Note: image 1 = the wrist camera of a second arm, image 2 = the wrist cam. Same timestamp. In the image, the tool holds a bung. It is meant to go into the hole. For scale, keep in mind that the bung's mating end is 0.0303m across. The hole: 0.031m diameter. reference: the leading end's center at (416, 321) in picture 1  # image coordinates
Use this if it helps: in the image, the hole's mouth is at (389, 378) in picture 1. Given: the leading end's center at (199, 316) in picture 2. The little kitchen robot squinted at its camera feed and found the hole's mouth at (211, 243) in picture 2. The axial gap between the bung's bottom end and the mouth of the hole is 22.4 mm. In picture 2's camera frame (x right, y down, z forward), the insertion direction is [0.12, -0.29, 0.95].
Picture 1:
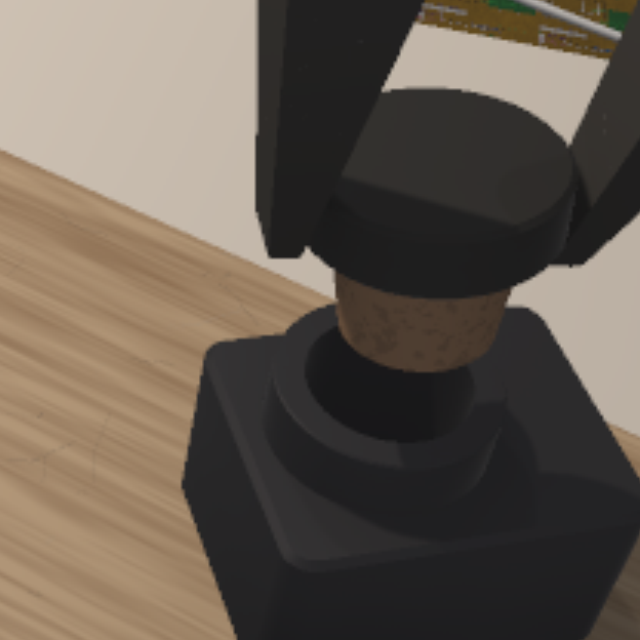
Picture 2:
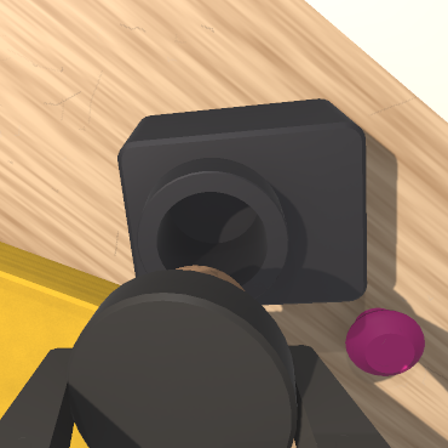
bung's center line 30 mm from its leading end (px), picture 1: (435, 169)
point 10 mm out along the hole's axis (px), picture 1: (401, 339)
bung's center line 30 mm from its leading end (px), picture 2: (177, 397)
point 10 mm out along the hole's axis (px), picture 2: (210, 261)
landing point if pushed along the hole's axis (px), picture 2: (202, 269)
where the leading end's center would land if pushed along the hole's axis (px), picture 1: (388, 412)

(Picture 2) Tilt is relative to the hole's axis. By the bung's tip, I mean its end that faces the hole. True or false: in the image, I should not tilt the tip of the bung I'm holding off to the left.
False

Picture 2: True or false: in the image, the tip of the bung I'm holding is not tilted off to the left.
True

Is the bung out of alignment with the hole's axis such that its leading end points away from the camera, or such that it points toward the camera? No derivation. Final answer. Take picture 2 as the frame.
away

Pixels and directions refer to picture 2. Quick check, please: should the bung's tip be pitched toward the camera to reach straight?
Yes

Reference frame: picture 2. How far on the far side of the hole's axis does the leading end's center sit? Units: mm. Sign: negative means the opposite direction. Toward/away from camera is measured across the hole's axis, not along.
8.2

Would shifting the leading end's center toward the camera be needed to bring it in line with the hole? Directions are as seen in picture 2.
yes

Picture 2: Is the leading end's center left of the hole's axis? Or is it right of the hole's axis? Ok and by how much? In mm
left, 2.0 mm

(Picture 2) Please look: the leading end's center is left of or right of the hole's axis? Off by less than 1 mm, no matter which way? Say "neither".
left

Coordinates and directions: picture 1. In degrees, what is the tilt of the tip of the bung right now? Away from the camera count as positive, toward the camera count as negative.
-3°
